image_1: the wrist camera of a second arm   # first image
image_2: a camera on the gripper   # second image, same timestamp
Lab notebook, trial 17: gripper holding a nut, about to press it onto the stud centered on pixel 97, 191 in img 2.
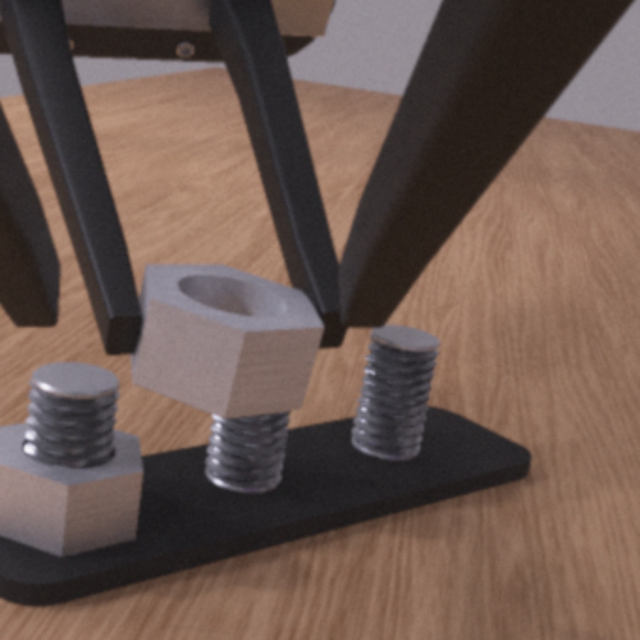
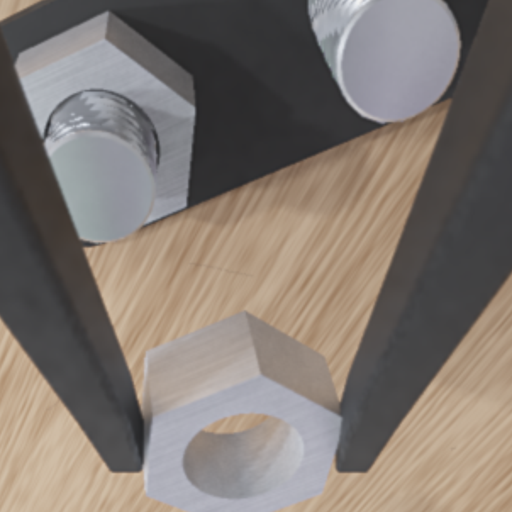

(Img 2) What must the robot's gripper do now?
Tilt the nut's rear end 4.2 degrees to the left and 3.7 degrees nearer to the camera, pivoting on its leading end. Shift the nut 22.6 mm to the left and 31.9 mm nearer to the camera. Then push it straight on.
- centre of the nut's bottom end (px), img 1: (213, 377)
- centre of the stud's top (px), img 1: (76, 376)
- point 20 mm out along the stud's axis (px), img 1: (84, 289)
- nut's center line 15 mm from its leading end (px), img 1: (230, 304)
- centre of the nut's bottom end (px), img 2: (230, 392)
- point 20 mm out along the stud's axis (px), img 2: (90, 249)
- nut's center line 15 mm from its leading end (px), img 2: (241, 450)
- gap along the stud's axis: 13.4 mm
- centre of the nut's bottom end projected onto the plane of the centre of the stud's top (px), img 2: (225, 350)
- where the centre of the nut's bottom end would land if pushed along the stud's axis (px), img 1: (204, 440)
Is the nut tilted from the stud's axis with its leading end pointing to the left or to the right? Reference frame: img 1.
left
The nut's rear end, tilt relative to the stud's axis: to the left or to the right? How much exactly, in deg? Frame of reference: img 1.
right, 4.8 degrees
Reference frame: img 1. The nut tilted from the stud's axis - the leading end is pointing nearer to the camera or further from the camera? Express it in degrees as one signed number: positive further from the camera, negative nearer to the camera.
+2.9
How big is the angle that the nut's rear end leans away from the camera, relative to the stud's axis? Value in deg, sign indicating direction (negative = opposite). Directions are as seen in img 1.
-2.9
